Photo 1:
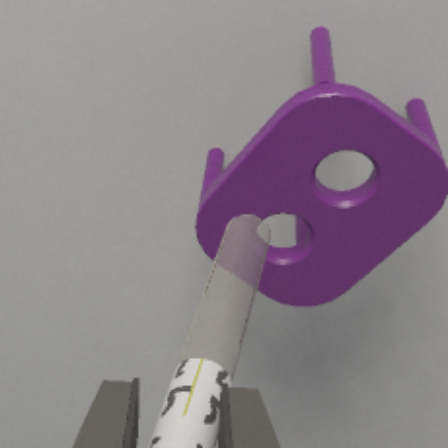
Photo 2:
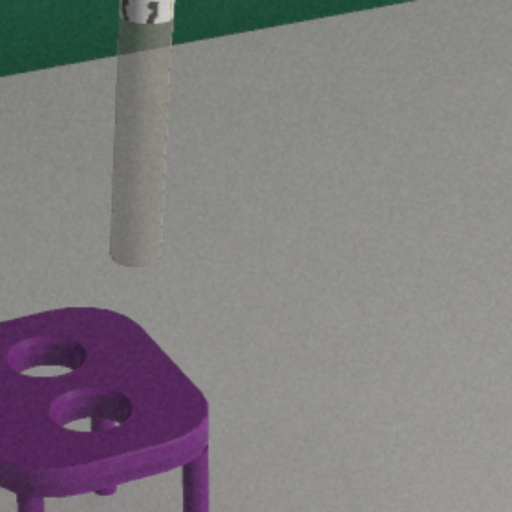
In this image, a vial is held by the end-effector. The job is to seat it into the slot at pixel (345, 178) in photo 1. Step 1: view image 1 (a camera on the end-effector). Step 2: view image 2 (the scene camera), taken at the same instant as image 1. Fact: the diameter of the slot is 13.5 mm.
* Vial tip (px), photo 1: [248, 231]
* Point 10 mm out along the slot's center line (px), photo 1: [347, 201]
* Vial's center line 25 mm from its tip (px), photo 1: [227, 301]
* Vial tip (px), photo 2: [134, 258]
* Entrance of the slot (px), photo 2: [90, 409]
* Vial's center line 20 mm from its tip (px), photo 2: [139, 157]
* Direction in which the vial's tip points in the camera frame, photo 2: [-0.02, 0.89, 0.45]
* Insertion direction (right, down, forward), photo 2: [0.05, 0.84, 0.54]
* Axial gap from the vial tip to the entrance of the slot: 21.2 mm
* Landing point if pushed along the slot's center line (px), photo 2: [137, 355]
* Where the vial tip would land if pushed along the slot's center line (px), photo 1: [252, 182]

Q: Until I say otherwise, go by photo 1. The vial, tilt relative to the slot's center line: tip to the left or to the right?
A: Right

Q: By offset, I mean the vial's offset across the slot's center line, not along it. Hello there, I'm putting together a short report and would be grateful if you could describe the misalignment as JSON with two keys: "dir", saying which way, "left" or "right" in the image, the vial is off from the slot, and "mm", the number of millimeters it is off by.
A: {"dir": "left", "mm": 21.0}

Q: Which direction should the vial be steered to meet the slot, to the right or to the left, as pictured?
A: It should be steered to the right.
